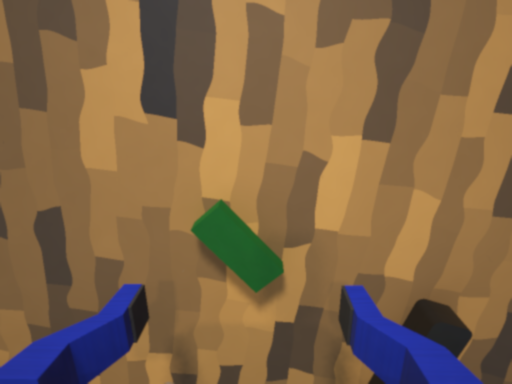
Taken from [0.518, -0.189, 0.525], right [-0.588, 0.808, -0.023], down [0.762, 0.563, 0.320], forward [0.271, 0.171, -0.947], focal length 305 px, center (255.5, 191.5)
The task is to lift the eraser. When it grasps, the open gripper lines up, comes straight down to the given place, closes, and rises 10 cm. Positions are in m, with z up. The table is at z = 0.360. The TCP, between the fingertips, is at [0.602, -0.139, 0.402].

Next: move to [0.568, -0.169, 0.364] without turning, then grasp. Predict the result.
A finger catches its edge, and pushes it aside.

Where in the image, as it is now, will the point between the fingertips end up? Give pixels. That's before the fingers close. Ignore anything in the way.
[239, 188]
